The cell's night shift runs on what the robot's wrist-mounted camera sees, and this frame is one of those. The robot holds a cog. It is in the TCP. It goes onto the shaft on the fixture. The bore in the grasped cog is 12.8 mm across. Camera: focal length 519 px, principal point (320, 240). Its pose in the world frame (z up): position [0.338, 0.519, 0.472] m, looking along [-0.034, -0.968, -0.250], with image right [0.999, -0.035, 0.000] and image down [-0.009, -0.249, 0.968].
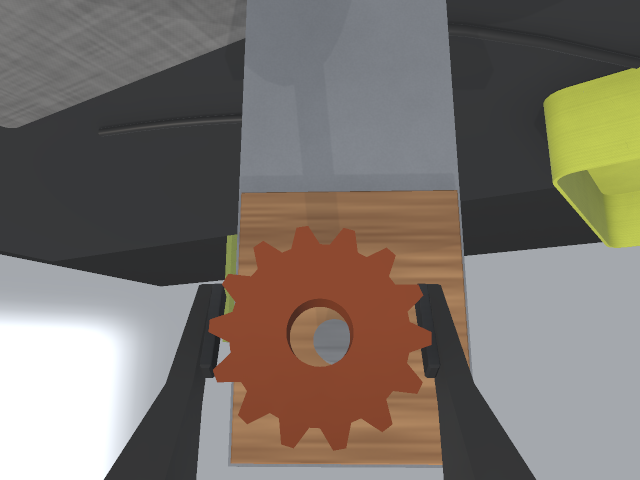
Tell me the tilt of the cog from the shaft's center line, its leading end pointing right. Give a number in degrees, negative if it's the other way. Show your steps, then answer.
Leading end at (319, 336)
10 mm back along its center line: (319, 332)
If it were straight, that would be at (318, 333)
The difference has a component of 1.8 px right
At about 5.18 px/mm, that's 1.8 / 5.18 = 0.3 mm
Its rear end leans asin(0.3 / 10) = 2° that way, so its leading end points left
=> -2
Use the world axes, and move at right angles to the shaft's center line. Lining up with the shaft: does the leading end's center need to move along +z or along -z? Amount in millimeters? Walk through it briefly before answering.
Move right ≈ 2.9 mm, along [1.00, 0.00, 0.00]
Move toward the bottom of the picture ≈ -0.1 mm, along [0.00, 0.00, 1.00]
z: 2.9 × 0.0 + -0.1 × 1.0 = -0.1 mm
=> -z, 0.1 mm
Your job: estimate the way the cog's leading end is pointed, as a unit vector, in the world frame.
[-0.03, -1.00, 0.01]
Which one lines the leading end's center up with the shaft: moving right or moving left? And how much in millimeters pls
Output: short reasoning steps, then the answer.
Leading end at (319, 336), shaft at (334, 340)
Gap along the axis ≈ 13.7 mm
Pushed straight on, it lands at (322, 340)
Its miss has a component of 12.4 px left
Scale that way ≈ 4.22 px/mm
Offset = 12.4 / 4.22 = 2.9 mm
=> right, 2.9 mm
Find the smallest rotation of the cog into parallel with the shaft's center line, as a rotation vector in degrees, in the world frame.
[1, 0, 2]
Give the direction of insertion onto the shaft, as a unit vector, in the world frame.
[0.00, -1.00, 0.00]
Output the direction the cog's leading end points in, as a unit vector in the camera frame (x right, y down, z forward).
[0.00, 0.26, 0.97]
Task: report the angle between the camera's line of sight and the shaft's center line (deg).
4°
